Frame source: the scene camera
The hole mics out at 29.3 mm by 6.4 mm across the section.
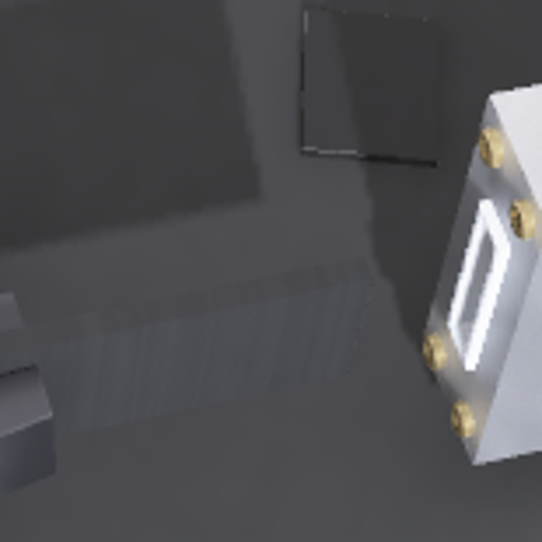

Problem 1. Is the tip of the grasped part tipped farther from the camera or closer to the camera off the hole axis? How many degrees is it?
0°
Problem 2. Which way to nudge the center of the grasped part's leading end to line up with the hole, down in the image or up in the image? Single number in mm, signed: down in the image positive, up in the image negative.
-1
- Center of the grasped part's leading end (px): [356, 316]
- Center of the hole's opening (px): [471, 288]
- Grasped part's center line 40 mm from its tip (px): [103, 369]
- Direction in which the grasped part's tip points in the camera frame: [0.96, -0.21, 0.19]
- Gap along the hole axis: 18 mm
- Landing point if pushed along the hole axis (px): [470, 292]
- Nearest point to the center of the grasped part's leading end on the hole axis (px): [357, 312]
